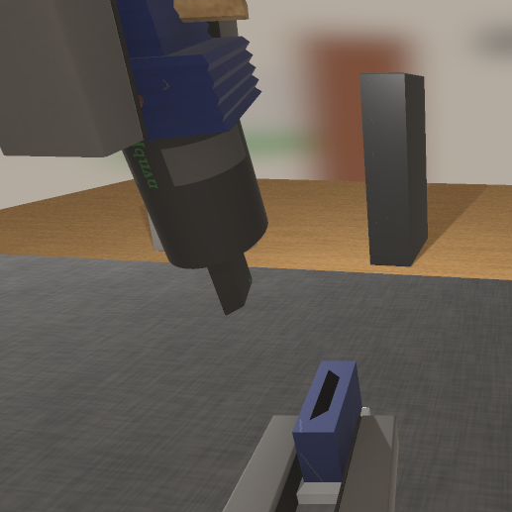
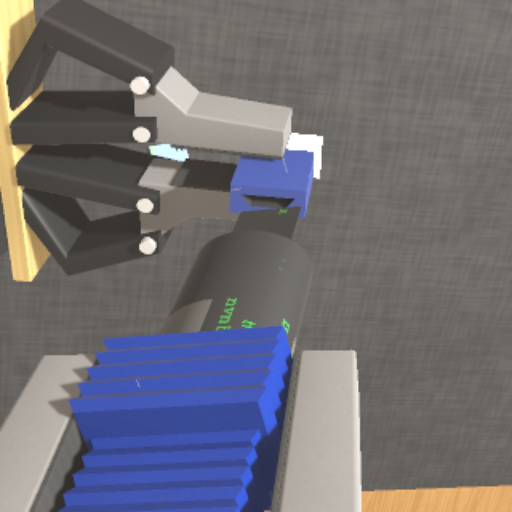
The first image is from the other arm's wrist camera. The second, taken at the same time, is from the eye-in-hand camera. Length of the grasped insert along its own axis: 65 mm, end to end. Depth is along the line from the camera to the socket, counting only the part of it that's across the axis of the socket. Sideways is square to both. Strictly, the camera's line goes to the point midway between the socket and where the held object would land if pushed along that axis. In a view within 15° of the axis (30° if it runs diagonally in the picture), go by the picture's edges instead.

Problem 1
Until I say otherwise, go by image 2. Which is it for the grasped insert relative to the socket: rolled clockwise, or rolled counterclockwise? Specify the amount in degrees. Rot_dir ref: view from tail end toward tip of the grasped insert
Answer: 14 degrees counterclockwise

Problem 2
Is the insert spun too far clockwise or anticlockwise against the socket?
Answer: anticlockwise

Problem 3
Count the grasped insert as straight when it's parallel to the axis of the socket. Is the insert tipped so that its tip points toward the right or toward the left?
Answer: Its tip points toward the right.

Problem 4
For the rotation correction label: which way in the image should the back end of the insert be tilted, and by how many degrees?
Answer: Right, 3°

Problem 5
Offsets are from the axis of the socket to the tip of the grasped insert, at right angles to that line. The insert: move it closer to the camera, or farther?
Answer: Farther

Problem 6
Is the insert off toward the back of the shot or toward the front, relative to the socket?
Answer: Toward the front

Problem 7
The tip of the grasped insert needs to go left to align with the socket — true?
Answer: Yes

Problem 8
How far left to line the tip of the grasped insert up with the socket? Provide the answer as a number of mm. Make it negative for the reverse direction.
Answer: 2

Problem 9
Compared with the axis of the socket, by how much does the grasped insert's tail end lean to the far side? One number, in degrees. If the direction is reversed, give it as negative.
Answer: -1
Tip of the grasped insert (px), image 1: (241, 294)
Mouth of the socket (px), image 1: (326, 393)
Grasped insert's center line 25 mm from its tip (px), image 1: (207, 197)
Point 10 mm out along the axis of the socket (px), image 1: (321, 362)
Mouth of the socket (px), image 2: (267, 201)
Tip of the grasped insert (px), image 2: (272, 214)
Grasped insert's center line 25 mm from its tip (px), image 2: (240, 304)
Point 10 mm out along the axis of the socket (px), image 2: (260, 229)
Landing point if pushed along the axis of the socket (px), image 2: (290, 146)
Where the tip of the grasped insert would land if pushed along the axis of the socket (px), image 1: (262, 375)

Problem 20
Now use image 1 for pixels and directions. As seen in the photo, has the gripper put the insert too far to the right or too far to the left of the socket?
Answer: It has put it too far to the left.

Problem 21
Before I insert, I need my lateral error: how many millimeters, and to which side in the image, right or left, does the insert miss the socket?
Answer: 13 mm, left
